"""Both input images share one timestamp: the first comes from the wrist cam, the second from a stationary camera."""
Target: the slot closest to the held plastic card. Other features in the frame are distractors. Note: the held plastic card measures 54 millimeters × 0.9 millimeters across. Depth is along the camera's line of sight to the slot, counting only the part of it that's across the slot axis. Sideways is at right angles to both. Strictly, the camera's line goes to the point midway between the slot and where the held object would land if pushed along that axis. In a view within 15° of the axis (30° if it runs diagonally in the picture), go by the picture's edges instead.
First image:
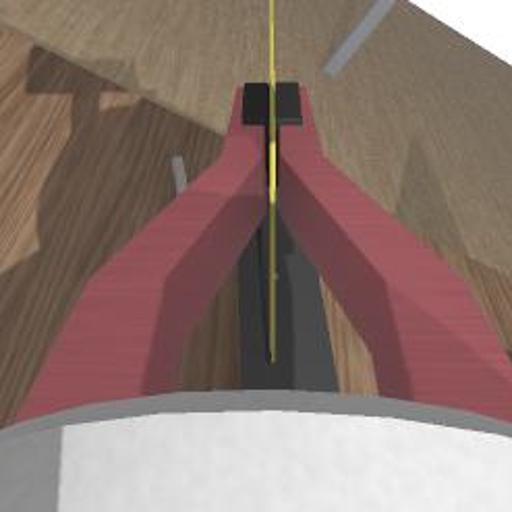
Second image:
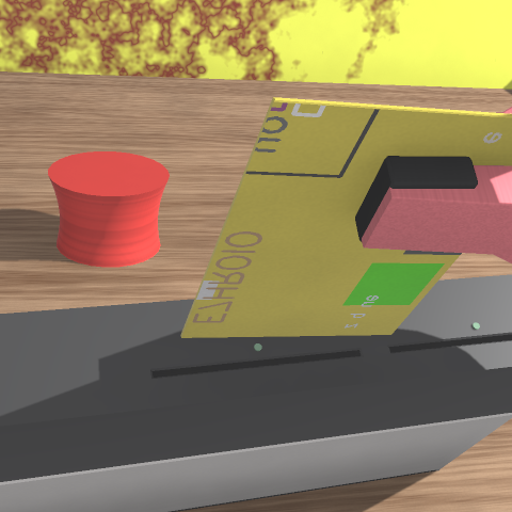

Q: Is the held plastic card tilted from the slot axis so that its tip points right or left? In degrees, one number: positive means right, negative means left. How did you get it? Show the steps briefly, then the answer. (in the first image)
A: Tip at (271, 275)
50 mm back along its center line: (271, 164)
If it were straight, that would be at (270, 163)
The difference has a component of 1.0 px right
At about 3.73 px/mm, that's 1.0 / 3.73 = 0.3 mm
Its back end leans asin(0.3 / 50) = 0° that way
Answer: 0
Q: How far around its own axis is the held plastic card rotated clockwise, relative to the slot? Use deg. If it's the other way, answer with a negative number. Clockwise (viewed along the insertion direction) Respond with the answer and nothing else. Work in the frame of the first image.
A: 4
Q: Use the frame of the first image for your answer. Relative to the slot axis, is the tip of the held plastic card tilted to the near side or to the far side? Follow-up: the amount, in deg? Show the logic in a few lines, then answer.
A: If it were straight, the held plastic card would be seen about 34° from end-on
It's seen about 33° from end-on
Its back end leans 34 - 33 = 1° to the near side, so its tip points to the far side
Answer: far side, 1°
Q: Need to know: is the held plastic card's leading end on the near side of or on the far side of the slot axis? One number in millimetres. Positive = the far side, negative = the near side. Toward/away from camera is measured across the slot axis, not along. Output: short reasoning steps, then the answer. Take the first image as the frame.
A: The first image: tip at (271, 275), slot at (263, 277)
The second image: tip at (289, 335), slot at (261, 362)
Let g be the gap along the axis, d the offset away from the first image's camera, and s the offset to the right in the first image
s ≈ 3.0 mm
In the first image it looks 0.7 mm out along the axis: 0.55 g + 0.83 d - 0.01 s = 0.7
In the second image it looks 9.4 mm out along the axis: 0.46 g - 0.53 d + 0.72 s = 9.4
Solving: g = 9.5 mm, d = -5.4 mm
Answer: -5.4
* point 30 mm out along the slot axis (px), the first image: (261, 219)
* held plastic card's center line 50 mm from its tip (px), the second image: (358, 227)
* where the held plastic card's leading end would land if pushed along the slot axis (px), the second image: (279, 350)
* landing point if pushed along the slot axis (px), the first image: (272, 292)
